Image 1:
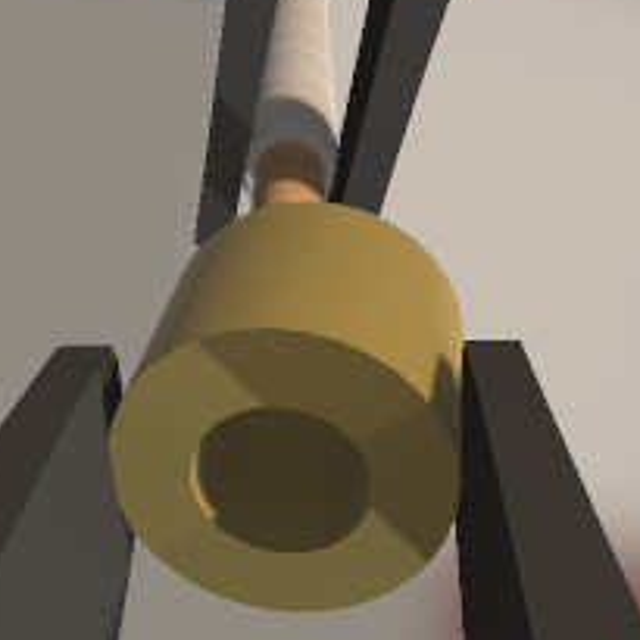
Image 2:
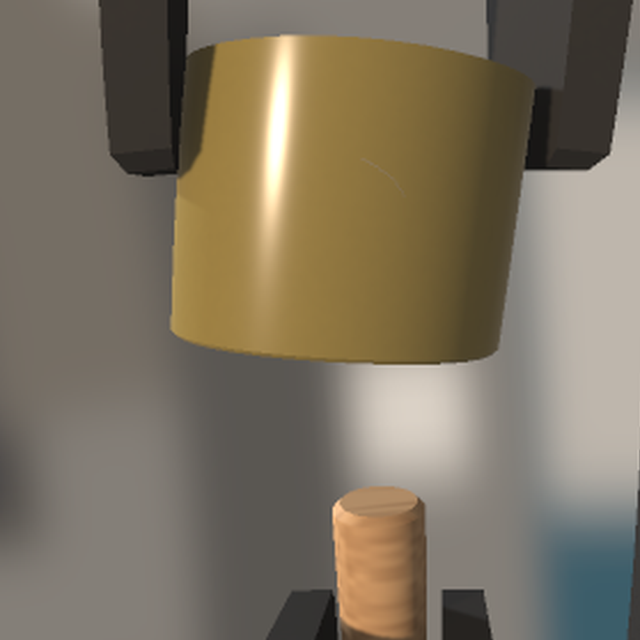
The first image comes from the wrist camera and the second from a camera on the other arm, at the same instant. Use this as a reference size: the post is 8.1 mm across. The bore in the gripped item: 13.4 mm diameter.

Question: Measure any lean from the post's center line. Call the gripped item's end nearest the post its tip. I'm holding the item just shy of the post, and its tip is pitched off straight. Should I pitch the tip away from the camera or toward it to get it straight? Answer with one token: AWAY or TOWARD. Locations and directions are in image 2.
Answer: AWAY

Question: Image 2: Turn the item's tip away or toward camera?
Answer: away

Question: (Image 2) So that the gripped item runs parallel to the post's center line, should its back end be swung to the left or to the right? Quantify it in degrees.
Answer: 7 degrees left

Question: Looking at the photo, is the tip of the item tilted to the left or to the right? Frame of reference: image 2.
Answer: To the left.
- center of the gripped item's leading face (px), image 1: [316, 335]
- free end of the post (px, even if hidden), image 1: [285, 258]
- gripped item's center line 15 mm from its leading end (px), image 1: [292, 432]
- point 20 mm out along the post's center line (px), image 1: [282, 356]
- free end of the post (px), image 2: [378, 500]
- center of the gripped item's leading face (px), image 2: [335, 332]
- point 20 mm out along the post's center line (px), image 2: [370, 270]
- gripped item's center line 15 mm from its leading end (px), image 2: [352, 148]
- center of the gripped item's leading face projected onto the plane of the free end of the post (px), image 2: [344, 500]
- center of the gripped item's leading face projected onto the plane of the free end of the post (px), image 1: [315, 264]

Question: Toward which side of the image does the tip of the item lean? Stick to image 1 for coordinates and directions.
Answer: Right

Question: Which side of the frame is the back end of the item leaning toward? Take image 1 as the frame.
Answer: Left

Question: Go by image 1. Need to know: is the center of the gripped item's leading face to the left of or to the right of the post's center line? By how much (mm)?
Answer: 3 mm right
